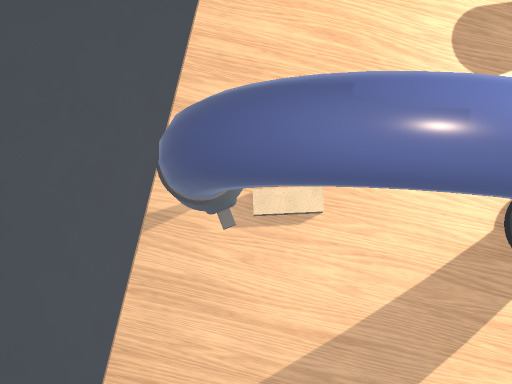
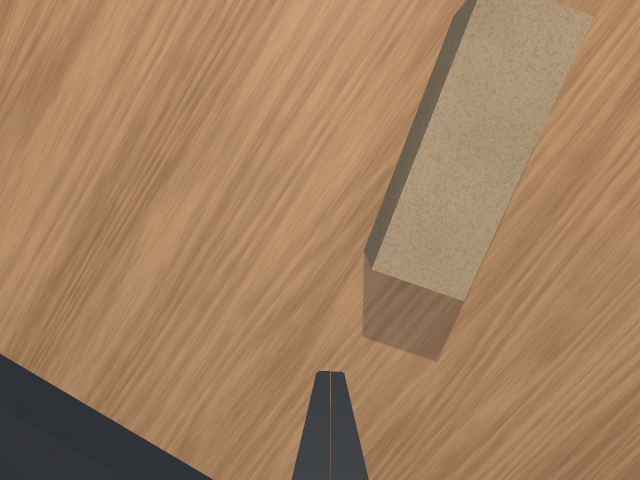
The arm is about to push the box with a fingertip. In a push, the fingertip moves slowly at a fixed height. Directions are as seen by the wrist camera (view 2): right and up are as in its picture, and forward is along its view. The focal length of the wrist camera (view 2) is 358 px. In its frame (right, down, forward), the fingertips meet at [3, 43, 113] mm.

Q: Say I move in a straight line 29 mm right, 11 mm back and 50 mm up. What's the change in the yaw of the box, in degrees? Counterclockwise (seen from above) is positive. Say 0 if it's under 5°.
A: 0

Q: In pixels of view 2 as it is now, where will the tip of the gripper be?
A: [433, 212]
